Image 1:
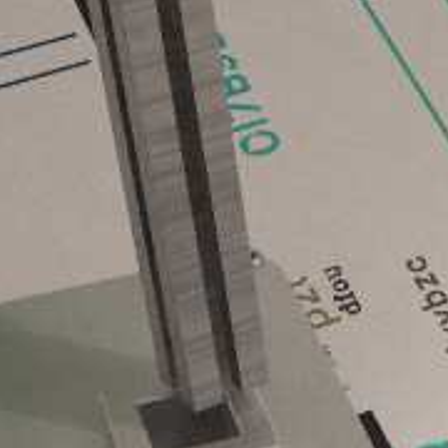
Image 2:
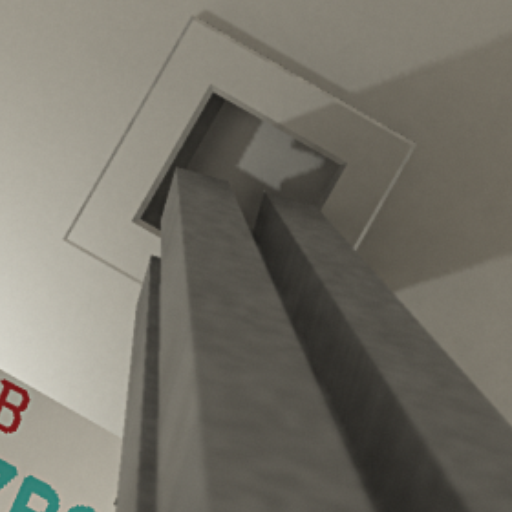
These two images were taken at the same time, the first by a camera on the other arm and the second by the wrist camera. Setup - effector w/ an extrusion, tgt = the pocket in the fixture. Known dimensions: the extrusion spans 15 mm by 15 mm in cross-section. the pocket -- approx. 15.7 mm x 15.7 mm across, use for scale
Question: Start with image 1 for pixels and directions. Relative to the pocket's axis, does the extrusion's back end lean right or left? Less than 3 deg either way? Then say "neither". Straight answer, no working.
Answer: neither

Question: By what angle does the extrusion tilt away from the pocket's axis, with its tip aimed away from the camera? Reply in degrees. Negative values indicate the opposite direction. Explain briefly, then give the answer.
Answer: Tip at (214,380)
50 mm back along its center line: (170,124)
If it were straight, that would be at (180,140)
The difference has a component of 19.2 px away from the camera
At about 2.98 px/mm, that's 19.2 / 2.98 = 6.4 mm
Its back end leans asin(6.4 / 50) = 7° that way, so its tip points towards the camera
Answer: -7

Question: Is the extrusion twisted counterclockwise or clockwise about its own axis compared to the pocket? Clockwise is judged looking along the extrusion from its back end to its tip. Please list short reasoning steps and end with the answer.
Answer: Across its tip, its midline runs from (177,395) to (251,366)
Matched to the pocket, that would run from (174,390) to (254,370)
So it's rolled about 14° counterclockwise
Answer: counterclockwise

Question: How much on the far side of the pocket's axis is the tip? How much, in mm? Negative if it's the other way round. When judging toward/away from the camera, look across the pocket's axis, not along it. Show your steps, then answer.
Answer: Tip at (214,380), pocket at (188,417)
Gap along the axis ≈ 5.0 mm
Pushed straight in, it lands at (217,402)
Its miss has a component of 10.8 px away from the camera
Scale that way ≈ 3.44 px/mm
Offset = 10.8 / 3.44 = 3.1 mm
Answer: 3.1

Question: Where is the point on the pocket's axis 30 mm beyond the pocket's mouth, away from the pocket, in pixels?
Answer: (166,282)

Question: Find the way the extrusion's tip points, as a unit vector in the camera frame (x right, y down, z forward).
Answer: [0.09, 0.87, 0.49]

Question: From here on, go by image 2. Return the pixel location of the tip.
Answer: (226,255)

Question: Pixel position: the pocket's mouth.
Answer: (239,192)

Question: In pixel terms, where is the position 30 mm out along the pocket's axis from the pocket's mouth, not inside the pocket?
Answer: (215,202)

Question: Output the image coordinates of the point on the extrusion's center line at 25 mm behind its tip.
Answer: (236,291)

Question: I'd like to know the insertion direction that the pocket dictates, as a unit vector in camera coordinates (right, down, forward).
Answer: [-0.02, 0.00, 1.00]

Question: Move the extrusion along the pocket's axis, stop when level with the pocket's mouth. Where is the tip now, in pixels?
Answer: (230,252)

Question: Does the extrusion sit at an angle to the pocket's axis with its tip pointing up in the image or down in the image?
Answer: up

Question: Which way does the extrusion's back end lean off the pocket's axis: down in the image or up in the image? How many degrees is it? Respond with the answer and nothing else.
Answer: 3 deg down
